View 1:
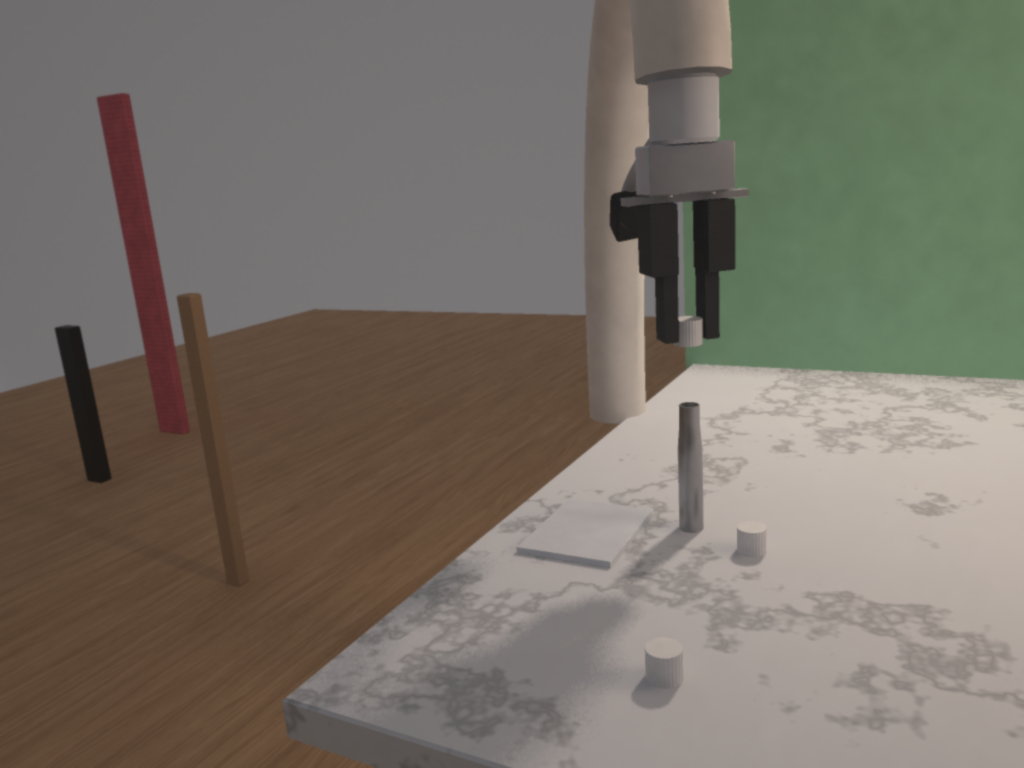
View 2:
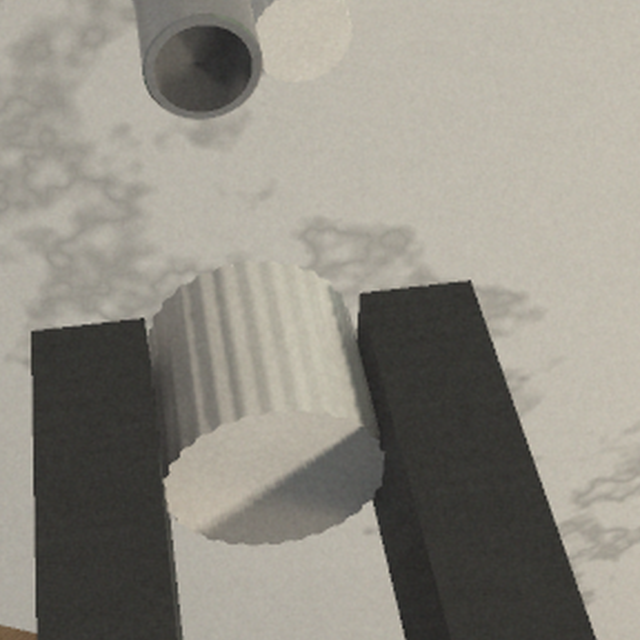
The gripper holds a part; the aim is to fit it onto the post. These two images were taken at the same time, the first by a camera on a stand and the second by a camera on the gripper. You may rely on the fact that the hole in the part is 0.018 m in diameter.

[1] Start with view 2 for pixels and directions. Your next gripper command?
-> It's lined up and straight, so slide it straight on.
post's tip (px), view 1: (689,404)
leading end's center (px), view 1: (687,343)
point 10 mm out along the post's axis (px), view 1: (688,392)
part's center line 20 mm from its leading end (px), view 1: (687,319)
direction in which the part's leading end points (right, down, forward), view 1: [0.07, 0.96, 0.25]
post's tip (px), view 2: (203,70)
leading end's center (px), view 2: (249,336)
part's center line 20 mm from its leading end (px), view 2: (274,479)
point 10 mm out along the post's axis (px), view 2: (211,114)
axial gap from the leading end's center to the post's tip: 50.8 mm
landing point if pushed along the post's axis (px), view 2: (202,71)
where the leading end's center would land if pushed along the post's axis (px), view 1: (689,404)
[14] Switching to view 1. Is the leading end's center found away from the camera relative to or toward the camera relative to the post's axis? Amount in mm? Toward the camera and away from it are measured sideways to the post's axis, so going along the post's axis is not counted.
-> toward, 0.2 mm
